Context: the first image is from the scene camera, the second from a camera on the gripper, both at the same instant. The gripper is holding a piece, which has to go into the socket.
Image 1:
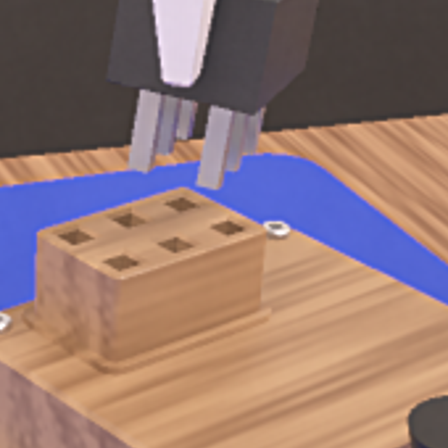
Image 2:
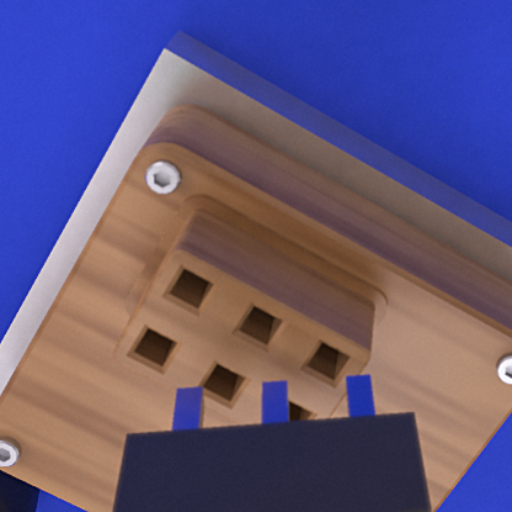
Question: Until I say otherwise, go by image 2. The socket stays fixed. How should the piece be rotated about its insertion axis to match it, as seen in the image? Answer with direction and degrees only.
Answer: clockwise 32 degrees
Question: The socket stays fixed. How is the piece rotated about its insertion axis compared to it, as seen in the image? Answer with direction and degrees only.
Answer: counterclockwise 32 degrees
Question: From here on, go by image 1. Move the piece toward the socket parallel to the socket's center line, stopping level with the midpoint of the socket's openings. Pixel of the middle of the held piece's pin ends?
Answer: (189, 218)
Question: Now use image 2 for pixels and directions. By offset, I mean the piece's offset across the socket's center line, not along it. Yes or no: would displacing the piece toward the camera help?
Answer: Yes
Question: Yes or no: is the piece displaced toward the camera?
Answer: No
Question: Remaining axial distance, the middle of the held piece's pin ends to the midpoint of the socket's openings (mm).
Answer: 11 mm
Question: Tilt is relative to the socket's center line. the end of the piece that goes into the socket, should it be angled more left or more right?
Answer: right
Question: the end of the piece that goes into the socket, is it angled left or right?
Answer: left
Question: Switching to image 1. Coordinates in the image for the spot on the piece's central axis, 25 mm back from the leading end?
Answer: (220, 16)
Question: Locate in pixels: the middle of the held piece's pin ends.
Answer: (193, 159)
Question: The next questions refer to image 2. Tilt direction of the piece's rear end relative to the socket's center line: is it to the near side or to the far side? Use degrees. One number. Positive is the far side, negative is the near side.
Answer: 2
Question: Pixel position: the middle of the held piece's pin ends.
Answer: (277, 424)
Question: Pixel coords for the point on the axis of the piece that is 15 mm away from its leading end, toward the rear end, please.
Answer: (277, 496)
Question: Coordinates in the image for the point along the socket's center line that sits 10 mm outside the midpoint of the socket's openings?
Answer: (230, 393)
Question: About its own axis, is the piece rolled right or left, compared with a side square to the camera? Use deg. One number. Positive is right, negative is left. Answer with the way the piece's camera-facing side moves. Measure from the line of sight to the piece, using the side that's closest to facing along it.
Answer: -3
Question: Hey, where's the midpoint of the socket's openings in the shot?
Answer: (241, 356)
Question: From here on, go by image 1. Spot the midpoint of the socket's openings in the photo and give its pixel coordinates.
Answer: (152, 229)
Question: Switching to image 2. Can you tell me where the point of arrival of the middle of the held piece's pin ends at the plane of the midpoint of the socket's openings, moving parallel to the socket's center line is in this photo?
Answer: (286, 382)
